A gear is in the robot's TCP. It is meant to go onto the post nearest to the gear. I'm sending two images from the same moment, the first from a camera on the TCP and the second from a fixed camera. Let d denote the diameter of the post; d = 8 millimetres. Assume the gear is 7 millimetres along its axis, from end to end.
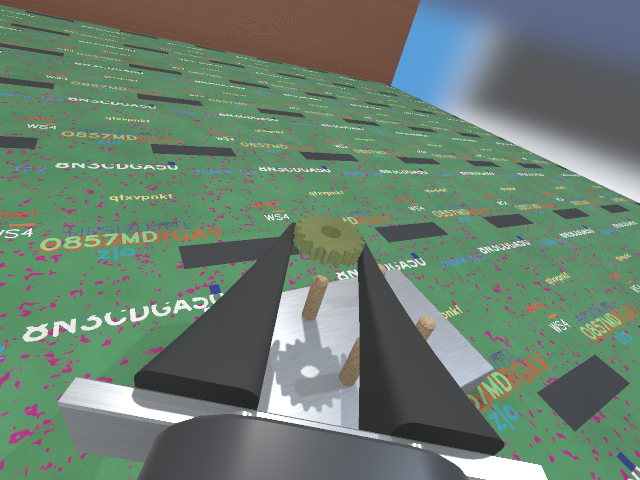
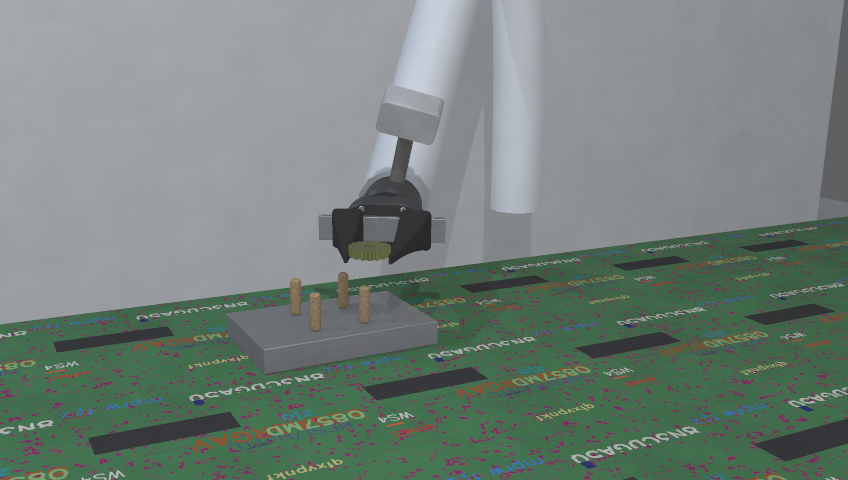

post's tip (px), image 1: (321, 278)
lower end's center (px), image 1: (326, 244)
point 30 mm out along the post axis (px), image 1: (338, 228)
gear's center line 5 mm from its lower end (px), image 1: (329, 235)
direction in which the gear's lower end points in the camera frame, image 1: [-0.25, 0.80, 0.55]
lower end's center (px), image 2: (369, 255)
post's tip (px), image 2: (364, 286)
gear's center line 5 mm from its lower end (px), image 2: (369, 248)
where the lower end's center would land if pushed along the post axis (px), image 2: (369, 285)
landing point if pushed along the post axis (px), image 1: (314, 282)
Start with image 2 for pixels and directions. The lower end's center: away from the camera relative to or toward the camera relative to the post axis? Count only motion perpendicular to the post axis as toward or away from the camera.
away
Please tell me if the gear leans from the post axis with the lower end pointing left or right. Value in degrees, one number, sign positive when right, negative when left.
0
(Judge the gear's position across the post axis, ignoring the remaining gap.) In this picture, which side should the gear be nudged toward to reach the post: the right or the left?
It should be nudged toward the left.
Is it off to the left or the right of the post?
right
